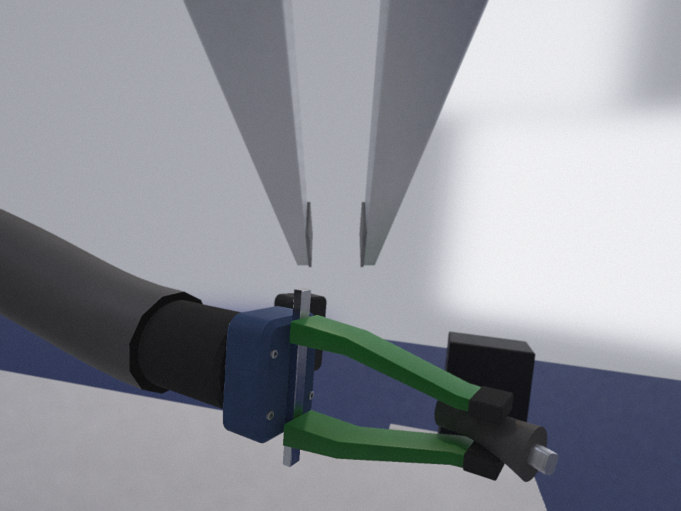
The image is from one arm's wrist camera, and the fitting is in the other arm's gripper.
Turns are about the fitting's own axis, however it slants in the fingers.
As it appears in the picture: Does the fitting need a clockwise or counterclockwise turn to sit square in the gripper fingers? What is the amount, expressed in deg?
17.2 deg counterclockwise

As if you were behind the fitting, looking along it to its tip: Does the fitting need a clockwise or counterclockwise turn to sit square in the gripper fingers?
clockwise

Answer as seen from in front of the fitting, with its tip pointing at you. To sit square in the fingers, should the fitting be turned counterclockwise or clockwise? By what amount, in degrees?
17.2 deg counterclockwise
